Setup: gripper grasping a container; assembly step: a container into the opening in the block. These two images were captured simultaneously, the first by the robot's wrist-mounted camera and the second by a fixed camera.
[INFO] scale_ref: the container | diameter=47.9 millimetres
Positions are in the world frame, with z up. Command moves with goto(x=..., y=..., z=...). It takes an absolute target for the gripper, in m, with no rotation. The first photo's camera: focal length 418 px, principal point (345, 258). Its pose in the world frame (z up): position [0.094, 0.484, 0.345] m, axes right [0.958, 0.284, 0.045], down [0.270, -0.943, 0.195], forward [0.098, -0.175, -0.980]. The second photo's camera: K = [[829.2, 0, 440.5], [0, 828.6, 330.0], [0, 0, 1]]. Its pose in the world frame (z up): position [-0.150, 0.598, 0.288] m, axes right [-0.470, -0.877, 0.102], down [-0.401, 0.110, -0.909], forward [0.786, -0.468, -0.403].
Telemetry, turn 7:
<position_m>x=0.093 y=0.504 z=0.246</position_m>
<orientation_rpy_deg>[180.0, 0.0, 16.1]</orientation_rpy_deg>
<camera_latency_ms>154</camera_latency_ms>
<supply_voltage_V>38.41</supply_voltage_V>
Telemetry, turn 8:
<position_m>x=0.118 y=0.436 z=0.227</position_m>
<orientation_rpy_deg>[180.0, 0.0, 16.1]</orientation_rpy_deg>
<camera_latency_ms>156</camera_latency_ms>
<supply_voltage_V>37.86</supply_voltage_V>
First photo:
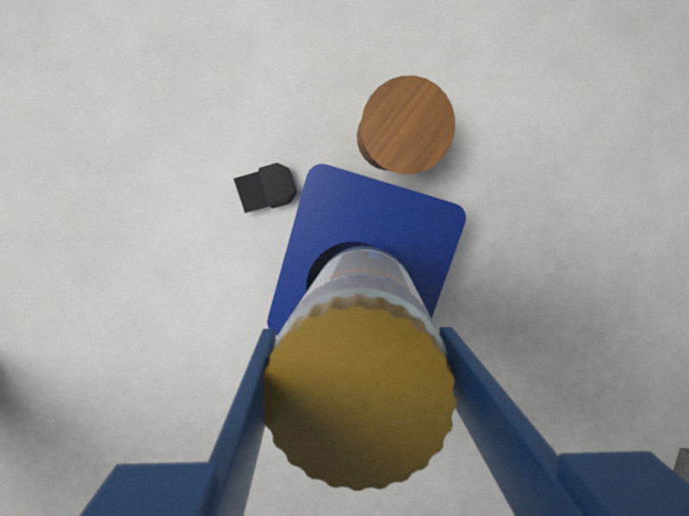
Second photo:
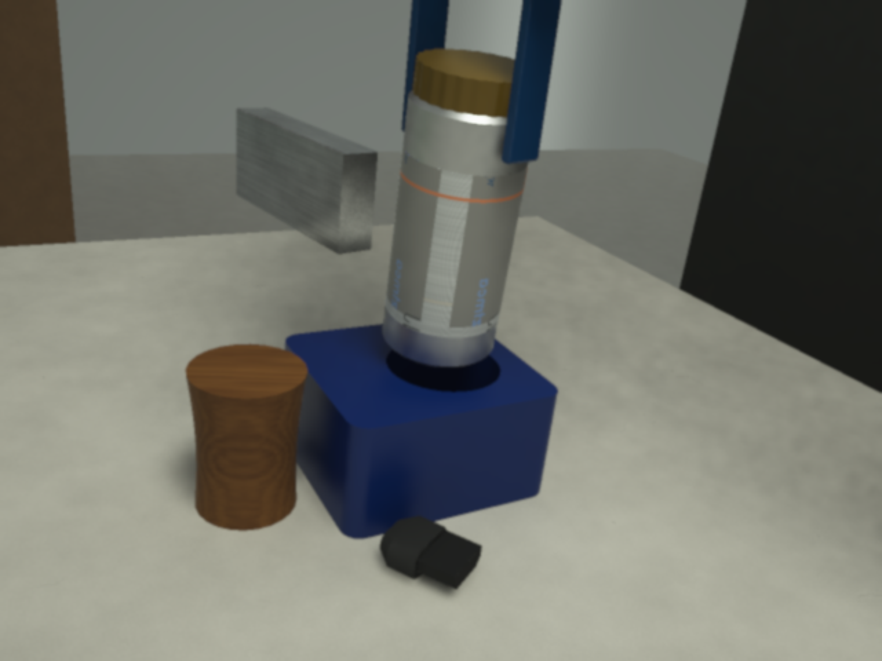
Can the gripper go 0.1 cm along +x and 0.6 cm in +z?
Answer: goto(x=0.119, y=0.436, z=0.233)
